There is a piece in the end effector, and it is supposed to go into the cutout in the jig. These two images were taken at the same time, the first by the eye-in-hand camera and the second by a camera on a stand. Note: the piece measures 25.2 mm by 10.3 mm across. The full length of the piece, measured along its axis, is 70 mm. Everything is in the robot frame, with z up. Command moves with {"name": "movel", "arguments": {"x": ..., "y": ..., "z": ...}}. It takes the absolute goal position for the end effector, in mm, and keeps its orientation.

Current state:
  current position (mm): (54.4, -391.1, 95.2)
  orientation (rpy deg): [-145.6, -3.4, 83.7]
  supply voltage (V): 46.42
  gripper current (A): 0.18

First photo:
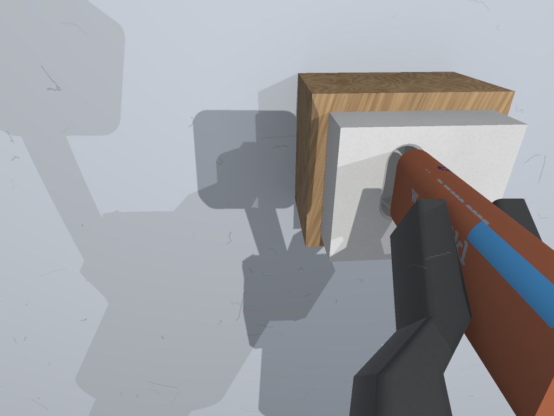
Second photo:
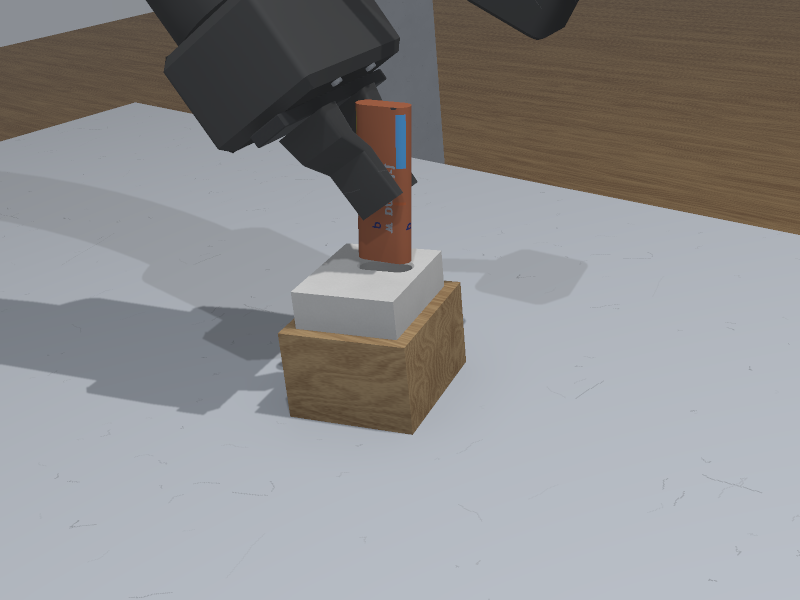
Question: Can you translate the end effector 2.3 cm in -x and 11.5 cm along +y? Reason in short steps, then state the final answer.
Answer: Now at (54.4, -391.1, 95.2)
Move by (-23.0, 115.0, 0.0)
x: 54.4 - 23.0 = 31.4
y: -391.1 + 115.0 = -276.1
z: 95.2 + 0.0 = 95.2
Answer: {"name": "movel", "arguments": {"x": 31.4, "y": -276.1, "z": 95.2}}

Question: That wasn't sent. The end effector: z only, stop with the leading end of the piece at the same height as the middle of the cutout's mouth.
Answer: {"name": "movel", "arguments": {"x": 54.4, "y": -391.1, "z": 90.9}}
